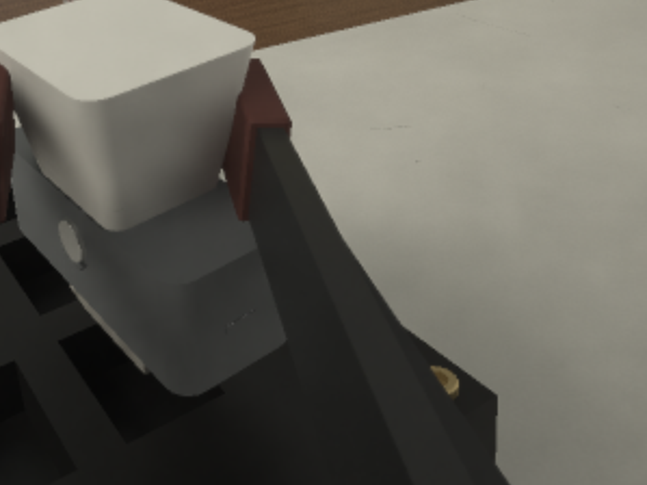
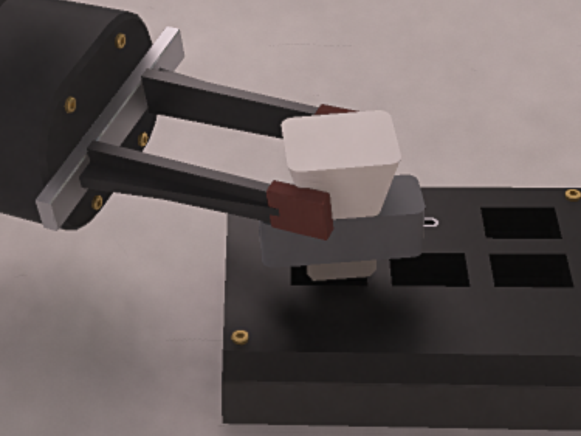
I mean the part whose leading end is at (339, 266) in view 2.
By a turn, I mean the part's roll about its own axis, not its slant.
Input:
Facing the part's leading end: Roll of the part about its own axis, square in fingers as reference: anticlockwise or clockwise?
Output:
Clockwise
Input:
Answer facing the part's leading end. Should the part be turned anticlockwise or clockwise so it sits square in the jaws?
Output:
Anticlockwise
